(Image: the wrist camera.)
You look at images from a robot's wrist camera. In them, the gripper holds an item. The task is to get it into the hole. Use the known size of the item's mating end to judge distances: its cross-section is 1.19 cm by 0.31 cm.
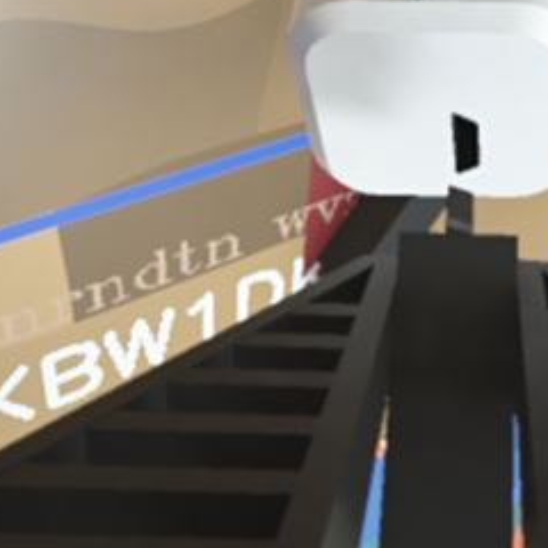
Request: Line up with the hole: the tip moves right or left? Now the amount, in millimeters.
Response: 0.2 mm right
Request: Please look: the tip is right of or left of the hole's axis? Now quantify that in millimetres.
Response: 0.2 mm left
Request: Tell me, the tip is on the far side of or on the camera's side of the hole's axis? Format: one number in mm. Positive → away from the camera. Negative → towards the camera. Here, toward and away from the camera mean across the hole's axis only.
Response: -2.7
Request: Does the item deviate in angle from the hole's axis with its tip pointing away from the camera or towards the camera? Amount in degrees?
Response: 10 degrees towards
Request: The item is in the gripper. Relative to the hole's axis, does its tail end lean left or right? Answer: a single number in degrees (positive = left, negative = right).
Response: -1
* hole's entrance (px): [466, 144]
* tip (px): [461, 207]
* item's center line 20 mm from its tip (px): [454, 371]
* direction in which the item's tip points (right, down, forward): [0.02, -0.90, 0.43]
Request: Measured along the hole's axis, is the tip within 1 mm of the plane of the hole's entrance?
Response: no
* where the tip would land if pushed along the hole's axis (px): [466, 131]
